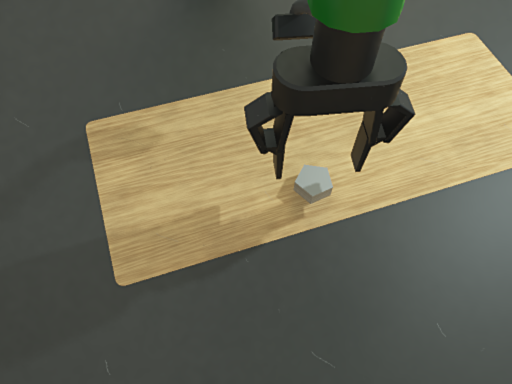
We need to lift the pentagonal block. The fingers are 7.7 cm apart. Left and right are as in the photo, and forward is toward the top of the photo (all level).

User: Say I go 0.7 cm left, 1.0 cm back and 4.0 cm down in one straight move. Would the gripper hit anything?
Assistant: No.
